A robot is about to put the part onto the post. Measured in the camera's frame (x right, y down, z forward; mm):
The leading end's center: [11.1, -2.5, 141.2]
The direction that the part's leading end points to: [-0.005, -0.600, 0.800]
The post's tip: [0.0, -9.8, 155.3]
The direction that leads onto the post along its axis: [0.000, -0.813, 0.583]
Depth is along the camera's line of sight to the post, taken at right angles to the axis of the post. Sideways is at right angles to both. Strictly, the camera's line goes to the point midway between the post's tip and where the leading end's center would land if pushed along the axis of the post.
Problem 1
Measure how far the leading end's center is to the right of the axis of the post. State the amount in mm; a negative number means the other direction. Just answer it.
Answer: 11.5
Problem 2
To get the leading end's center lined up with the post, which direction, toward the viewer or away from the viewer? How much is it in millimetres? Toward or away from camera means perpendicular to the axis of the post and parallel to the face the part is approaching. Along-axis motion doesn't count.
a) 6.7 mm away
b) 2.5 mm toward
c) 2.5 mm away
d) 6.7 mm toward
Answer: a
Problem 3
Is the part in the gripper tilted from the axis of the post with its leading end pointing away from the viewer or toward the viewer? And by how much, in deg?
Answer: Away, 17.5°
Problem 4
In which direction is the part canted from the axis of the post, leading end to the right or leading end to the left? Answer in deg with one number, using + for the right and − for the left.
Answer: -1.1
